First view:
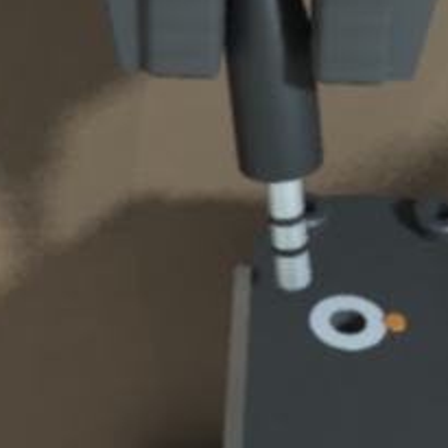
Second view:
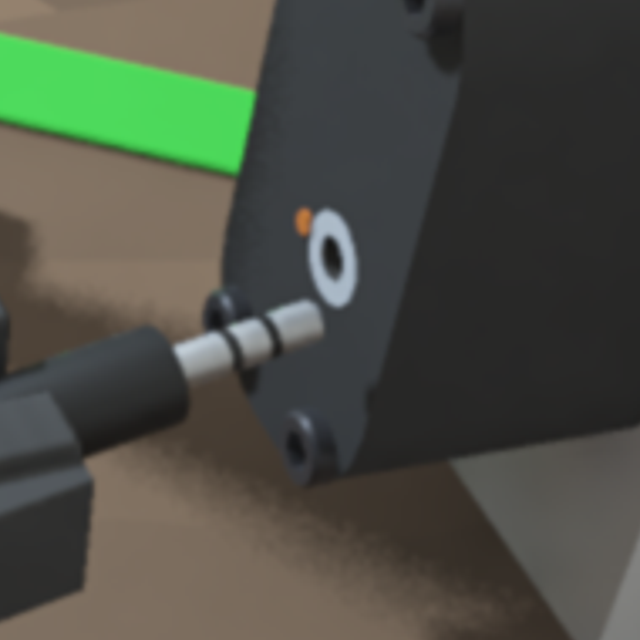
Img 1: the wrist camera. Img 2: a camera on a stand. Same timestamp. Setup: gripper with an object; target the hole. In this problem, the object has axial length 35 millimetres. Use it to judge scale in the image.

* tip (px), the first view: (293, 283)
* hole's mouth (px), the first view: (348, 321)
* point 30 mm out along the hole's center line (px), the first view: (371, 66)
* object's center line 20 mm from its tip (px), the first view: (274, 105)
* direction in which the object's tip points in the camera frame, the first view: [0.10, 0.92, 0.37]
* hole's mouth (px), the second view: (332, 258)
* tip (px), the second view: (316, 319)
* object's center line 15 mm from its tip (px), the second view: (150, 378)
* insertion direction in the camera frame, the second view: [0.97, -0.15, 0.20]
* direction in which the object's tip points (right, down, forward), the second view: [0.92, -0.31, 0.23]
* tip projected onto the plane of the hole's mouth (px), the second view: (361, 312)
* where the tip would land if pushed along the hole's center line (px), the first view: (292, 313)
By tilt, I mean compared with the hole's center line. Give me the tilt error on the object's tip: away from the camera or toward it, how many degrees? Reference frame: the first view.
Toward the camera, 5°
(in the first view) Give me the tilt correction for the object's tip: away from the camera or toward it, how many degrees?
Away from the camera, 5°
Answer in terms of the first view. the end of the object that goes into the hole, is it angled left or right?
right
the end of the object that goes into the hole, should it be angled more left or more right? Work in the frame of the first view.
left
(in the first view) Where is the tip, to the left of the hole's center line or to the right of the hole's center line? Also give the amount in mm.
5.8 mm left
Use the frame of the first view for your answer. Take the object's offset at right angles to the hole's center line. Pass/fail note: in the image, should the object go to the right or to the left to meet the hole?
To the right
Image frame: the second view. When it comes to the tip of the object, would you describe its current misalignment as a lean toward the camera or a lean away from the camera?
Away
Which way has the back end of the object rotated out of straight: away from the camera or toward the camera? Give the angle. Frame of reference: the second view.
Toward the camera, 2°
